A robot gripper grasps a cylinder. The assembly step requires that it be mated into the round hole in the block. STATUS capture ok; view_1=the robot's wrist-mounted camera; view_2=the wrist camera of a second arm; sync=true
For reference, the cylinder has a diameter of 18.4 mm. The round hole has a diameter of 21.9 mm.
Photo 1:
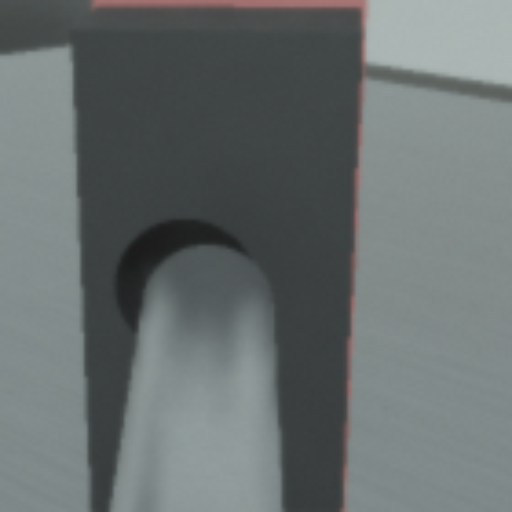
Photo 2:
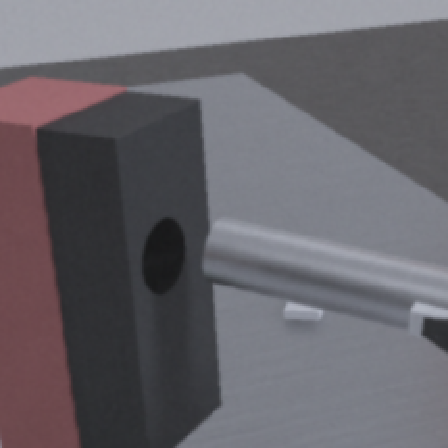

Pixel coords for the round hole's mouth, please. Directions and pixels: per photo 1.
(186, 289)
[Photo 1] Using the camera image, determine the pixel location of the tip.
(208, 306)
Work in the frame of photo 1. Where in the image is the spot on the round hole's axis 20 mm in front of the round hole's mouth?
(171, 334)
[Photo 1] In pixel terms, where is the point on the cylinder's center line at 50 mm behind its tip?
(198, 494)
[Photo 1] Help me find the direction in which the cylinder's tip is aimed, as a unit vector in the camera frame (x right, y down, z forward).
[0.02, -0.50, 0.87]
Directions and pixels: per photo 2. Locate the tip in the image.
(218, 250)
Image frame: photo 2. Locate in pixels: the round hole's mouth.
(164, 256)
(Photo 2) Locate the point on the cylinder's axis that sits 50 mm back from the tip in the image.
(389, 290)
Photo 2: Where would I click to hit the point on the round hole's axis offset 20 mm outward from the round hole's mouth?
(226, 267)
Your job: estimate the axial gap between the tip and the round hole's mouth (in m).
0.0149 m
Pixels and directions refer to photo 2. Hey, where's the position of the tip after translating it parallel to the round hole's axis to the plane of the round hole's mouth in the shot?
(172, 242)
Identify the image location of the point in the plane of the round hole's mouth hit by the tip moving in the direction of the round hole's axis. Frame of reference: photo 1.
(216, 274)
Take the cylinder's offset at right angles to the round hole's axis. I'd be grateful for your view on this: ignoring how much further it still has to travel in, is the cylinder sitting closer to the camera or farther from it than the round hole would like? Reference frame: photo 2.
farther
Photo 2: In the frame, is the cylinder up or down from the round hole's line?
It's up from the line in the frame.
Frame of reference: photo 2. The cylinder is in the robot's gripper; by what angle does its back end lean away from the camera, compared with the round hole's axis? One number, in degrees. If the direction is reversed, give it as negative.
6
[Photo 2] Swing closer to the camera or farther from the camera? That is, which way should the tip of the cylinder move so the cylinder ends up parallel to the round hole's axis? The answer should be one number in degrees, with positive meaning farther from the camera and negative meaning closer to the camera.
6
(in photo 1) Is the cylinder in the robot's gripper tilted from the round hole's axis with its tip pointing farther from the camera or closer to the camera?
Closer
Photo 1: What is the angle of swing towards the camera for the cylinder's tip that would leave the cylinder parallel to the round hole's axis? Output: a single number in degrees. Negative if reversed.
-4
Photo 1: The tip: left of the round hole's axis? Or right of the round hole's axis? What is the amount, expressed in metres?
Right, 0.0038 m
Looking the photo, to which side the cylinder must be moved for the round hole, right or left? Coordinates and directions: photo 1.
Left
